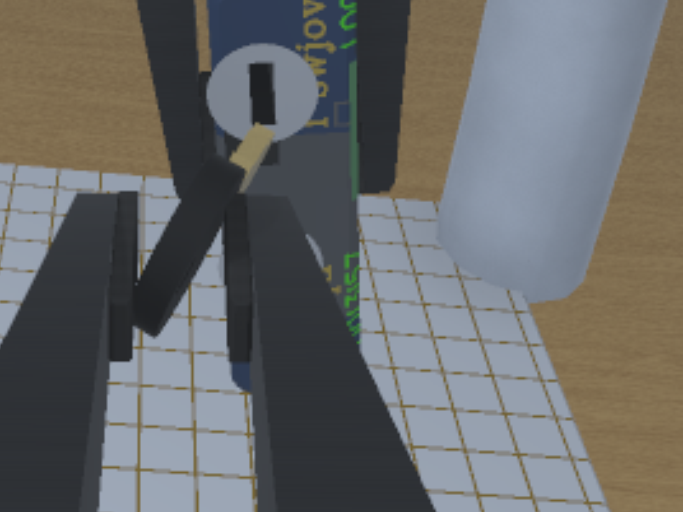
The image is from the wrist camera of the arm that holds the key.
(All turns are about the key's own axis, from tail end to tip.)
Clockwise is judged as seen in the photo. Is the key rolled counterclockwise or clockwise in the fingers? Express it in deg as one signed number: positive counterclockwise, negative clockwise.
-23.8
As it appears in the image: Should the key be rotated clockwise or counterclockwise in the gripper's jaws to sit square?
Counterclockwise
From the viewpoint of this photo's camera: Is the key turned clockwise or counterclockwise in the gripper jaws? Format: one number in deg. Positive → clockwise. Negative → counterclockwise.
23.8
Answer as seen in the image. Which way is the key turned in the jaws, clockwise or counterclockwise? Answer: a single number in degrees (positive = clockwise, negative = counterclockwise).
23.8
